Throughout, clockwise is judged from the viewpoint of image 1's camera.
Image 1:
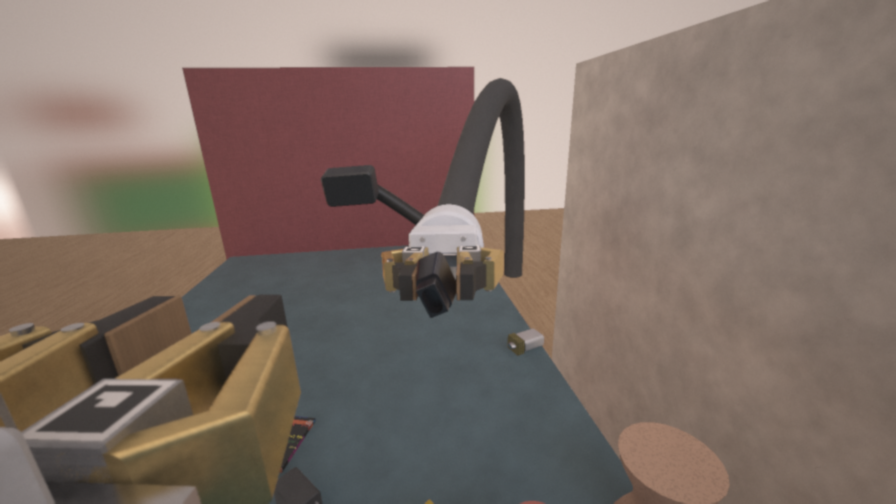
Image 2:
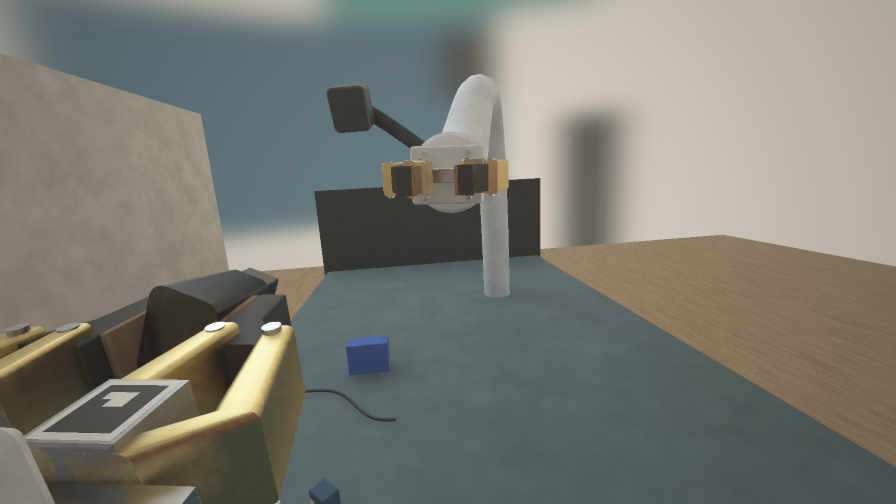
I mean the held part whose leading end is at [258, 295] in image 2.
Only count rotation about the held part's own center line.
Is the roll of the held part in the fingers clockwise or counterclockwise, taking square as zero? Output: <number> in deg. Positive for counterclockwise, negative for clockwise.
23
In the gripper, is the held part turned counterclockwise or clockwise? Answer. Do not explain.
Counterclockwise
